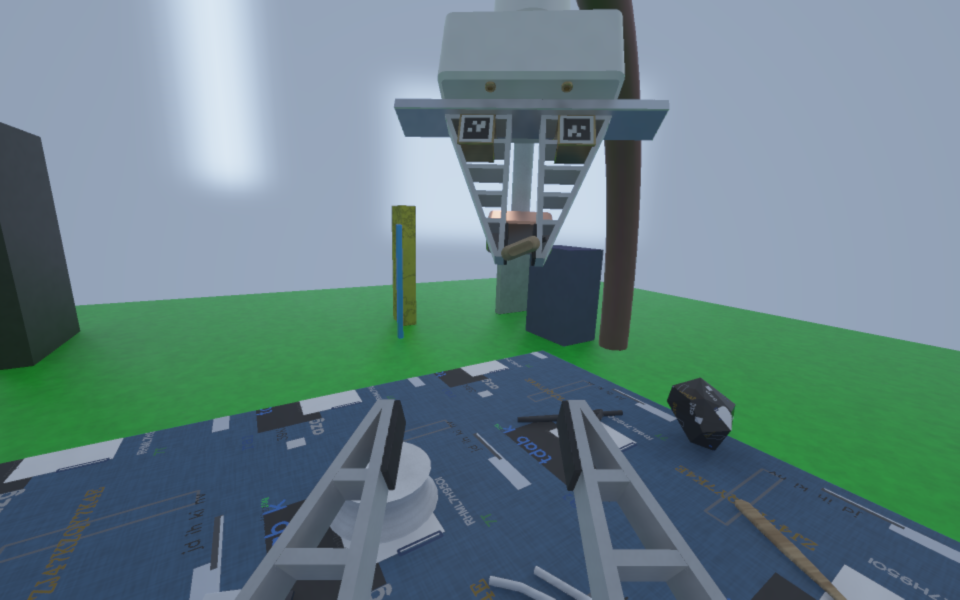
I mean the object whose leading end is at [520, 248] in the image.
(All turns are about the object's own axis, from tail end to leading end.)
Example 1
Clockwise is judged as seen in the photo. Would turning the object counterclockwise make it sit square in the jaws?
no
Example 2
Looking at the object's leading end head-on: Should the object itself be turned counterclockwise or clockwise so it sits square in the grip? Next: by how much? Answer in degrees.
clockwise, 24°
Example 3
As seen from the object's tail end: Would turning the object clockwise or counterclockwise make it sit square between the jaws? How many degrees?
counterclockwise, 24°
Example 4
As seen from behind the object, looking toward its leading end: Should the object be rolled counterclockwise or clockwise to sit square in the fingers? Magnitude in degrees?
counterclockwise, 24°
